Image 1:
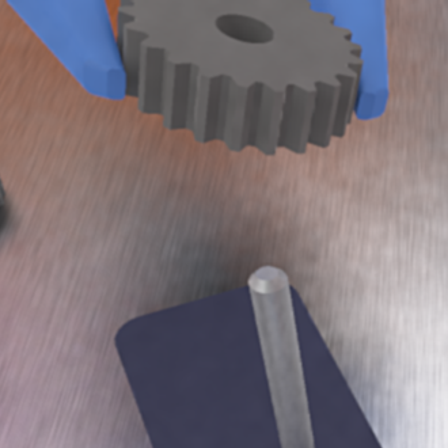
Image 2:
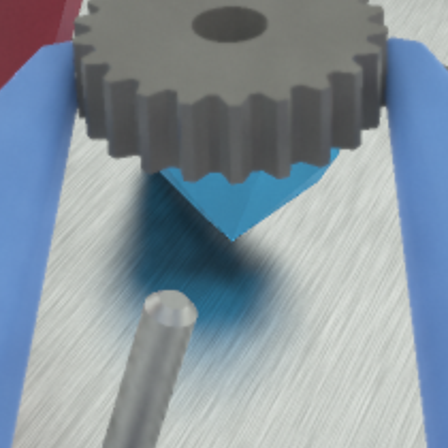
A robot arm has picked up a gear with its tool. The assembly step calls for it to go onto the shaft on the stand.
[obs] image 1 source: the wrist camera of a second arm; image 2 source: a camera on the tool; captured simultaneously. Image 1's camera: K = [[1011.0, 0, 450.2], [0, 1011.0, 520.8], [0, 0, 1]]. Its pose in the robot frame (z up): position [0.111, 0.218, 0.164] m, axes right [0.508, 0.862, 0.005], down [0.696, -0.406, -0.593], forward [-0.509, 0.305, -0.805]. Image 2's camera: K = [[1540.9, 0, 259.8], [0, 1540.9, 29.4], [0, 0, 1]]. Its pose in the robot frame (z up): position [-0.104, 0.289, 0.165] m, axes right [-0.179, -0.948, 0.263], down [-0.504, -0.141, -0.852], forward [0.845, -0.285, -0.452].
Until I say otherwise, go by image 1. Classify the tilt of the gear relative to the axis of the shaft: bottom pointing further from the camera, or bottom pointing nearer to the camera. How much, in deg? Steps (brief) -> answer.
If it were straight, the gear would be seen about 60° from end-on
It's seen about 63° from end-on
Its top leans 63 - 60 = 3° further from the camera, so its bottom points nearer to the camera
Final answer: 3 degrees nearer
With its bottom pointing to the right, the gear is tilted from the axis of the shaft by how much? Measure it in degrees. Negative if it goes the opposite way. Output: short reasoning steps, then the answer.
Bottom at x=237, y=91
10 mm back along its center line: x=248, y=3
If it were straight, that would be at x=222, y=3
The difference has a component of 26.0 px to the right
At about 9.4 px/mm, that's 26.0 / 9.4 = 2.8 mm
Its top leans asin(2.8 / 10) = 16° that way, so its bottom points to the left
Final answer: -16
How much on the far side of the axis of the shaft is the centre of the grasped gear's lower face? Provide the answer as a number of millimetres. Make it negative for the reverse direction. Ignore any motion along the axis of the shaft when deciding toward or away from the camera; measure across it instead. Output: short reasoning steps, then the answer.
Image 1: bottom at x=237, y=91, shaft at x=266, y=273
Image 2: bottom at x=232, y=98, shaft at x=173, y=299
Let g be the gap along the axis, d the offset away from image 1's camera, and s the offset to the right in image 1
s ≈ 0.3 mm
In image 1 it looks 20.5 mm out along the axis: 0.77 g + 0.63 d = 20.5
In image 2 it looks 17.8 mm out along the axis: 0.8 g - 0.61 d - 0.01 s = 17.8
Solving: g = 24.4 mm, d = 2.8 mm
Final answer: +2.8
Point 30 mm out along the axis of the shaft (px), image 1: x=228, y=55
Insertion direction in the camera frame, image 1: [-0.01, 0.59, 0.81]
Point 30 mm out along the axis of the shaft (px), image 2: x=256, y=30
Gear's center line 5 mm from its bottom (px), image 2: x=230, y=47
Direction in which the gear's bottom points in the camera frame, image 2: [0.02, 0.88, 0.47]
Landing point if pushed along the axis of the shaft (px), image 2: x=165, y=314
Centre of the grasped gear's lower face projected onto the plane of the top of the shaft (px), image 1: x=267, y=260
